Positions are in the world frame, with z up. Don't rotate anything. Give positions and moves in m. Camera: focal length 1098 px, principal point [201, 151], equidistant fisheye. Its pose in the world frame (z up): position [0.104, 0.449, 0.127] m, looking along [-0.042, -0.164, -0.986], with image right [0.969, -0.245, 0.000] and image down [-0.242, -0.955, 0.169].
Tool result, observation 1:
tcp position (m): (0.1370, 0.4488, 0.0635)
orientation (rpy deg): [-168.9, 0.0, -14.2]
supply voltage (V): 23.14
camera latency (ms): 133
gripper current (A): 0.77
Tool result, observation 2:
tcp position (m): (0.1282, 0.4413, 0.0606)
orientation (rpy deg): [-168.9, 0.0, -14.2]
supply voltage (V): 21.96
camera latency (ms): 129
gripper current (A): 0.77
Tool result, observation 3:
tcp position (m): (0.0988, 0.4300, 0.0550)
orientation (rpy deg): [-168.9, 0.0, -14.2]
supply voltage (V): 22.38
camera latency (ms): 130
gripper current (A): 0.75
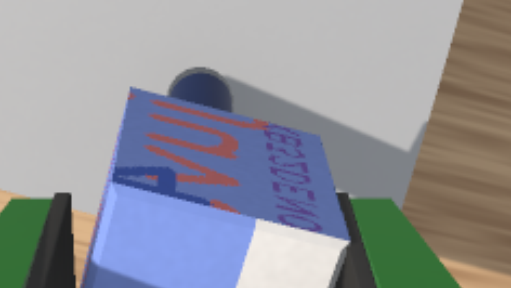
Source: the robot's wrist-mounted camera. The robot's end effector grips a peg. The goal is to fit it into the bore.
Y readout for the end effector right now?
0.4300 m

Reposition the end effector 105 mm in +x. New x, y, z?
(0.2038, 0.4300, 0.0550)

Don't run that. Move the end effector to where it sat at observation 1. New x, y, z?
(0.1370, 0.4488, 0.0635)

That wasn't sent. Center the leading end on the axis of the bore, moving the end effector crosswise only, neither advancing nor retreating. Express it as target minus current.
(-0.0001, 0.0000, 0.0000)
